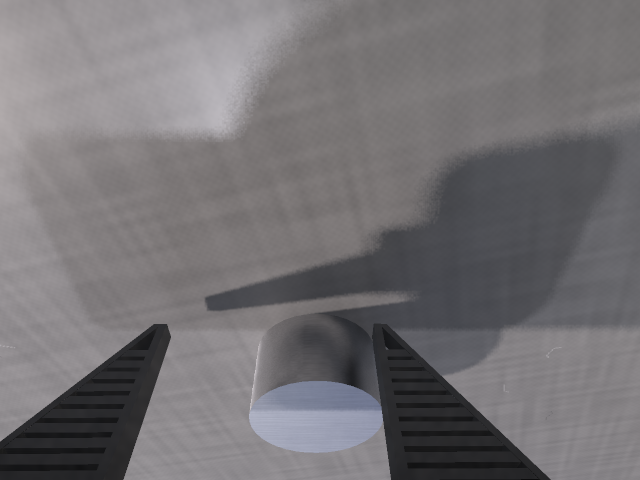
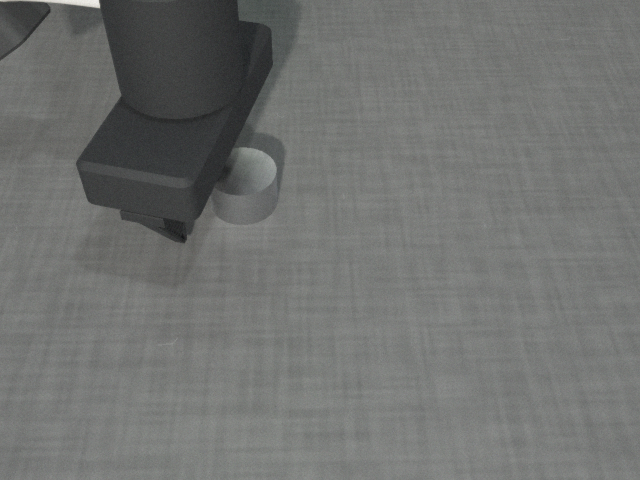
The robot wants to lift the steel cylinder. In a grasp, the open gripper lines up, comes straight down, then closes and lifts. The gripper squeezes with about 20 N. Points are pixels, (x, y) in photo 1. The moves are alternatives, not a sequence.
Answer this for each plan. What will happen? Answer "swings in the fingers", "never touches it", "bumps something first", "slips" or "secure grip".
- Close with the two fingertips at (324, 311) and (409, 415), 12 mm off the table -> slips
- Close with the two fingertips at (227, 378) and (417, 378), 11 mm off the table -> secure grip
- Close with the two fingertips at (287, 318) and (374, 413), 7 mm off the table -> secure grip
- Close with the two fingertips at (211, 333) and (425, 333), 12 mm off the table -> never touches it
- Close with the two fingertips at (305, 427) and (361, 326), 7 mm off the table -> secure grip
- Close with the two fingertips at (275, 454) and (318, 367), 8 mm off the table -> bumps something first
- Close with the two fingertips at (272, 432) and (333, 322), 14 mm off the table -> secure grip
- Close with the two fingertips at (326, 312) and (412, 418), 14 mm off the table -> slips
